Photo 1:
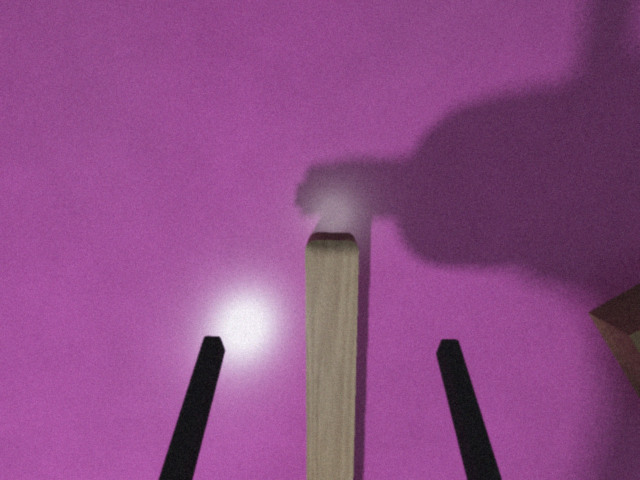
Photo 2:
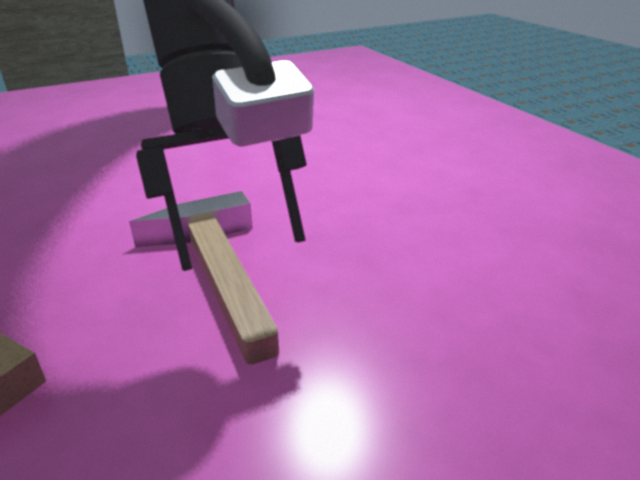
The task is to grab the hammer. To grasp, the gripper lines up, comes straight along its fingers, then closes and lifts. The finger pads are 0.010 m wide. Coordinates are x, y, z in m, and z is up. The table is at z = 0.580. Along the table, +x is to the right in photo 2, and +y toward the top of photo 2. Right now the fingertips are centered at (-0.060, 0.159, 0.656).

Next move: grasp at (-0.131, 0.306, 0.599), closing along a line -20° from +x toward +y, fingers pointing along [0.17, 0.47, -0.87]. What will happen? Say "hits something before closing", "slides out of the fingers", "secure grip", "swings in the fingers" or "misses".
slides out of the fingers
